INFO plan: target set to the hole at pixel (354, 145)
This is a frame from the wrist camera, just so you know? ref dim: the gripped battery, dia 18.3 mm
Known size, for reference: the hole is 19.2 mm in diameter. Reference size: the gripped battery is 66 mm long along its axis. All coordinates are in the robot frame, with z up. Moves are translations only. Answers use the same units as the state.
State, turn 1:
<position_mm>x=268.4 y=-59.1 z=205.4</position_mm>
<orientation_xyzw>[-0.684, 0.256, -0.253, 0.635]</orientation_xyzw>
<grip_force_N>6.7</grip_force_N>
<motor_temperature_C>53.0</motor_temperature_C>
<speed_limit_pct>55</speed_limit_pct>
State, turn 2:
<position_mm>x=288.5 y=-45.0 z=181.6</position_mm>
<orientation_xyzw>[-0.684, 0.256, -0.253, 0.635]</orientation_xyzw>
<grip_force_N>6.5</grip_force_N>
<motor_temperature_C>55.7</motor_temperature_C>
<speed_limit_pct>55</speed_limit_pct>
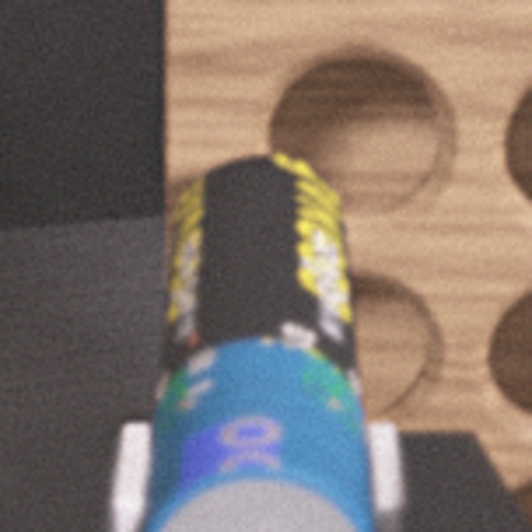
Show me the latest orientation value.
[-0.684, 0.256, -0.253, 0.635]

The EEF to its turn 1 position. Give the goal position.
x=268.4 y=-59.1 z=205.4
